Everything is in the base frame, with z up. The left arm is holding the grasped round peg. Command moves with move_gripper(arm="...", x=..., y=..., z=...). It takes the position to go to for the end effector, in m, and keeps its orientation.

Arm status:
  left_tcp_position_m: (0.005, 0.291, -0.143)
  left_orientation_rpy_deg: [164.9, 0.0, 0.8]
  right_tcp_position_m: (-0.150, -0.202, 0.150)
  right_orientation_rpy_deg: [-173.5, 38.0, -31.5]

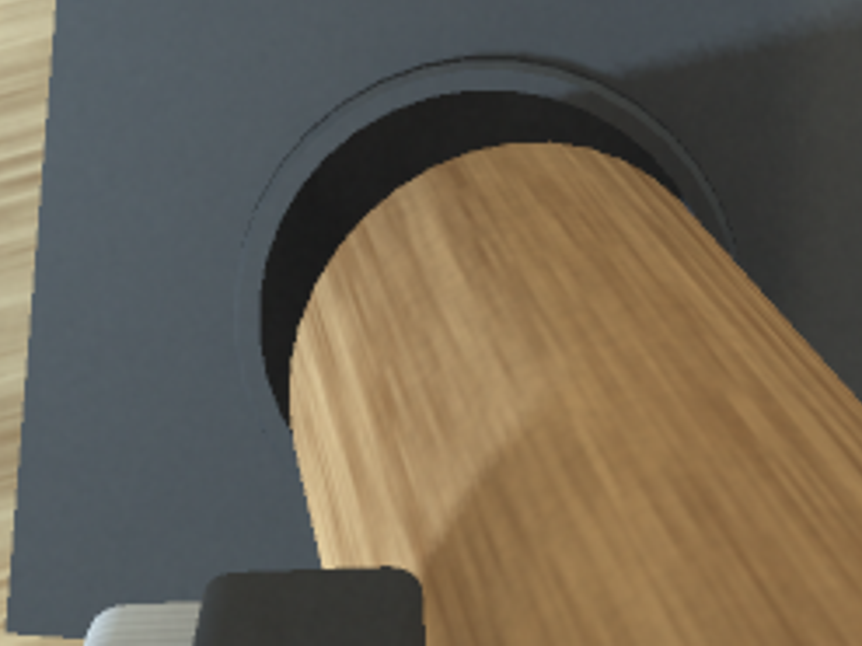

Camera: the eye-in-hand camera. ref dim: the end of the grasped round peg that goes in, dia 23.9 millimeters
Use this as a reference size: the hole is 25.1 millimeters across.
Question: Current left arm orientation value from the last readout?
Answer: [164.9, 0.0, 0.8]
